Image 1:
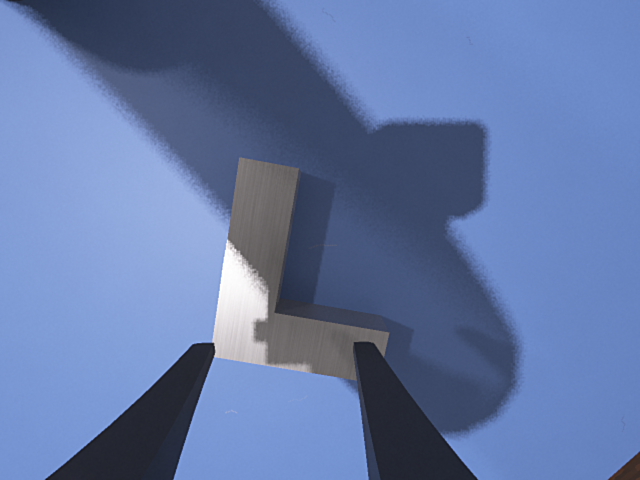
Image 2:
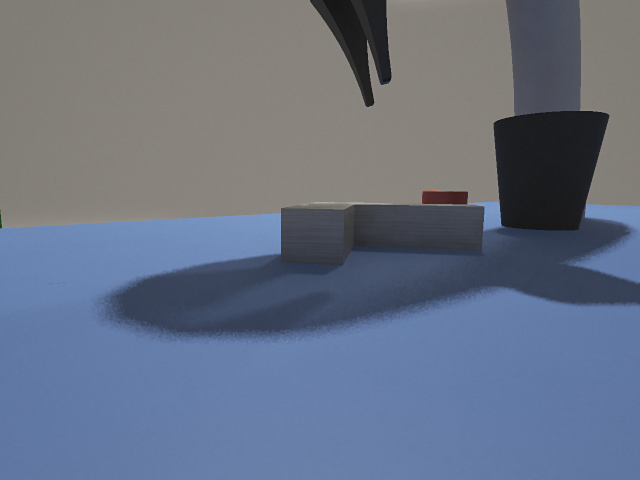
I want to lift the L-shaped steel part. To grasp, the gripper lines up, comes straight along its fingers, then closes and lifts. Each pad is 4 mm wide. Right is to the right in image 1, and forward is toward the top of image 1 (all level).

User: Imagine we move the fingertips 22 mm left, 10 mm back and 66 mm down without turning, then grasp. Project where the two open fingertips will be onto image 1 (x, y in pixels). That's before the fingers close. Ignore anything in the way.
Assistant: [210, 307] and [295, 307]

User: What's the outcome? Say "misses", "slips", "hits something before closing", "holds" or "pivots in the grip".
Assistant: hits something before closing

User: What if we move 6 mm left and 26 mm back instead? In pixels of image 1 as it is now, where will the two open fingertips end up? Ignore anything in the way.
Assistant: [197, 425] and [331, 424]

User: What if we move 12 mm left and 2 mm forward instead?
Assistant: [174, 342] and [313, 341]
